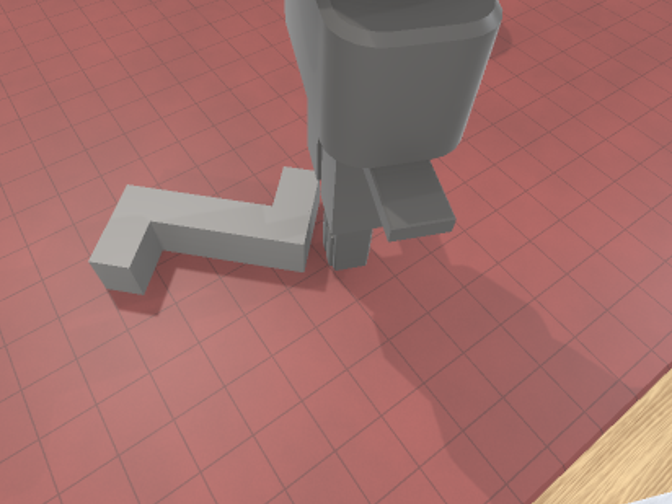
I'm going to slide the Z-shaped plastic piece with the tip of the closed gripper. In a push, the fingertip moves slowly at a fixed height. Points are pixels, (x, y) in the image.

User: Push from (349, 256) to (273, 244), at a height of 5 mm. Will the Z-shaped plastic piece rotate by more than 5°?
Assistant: No
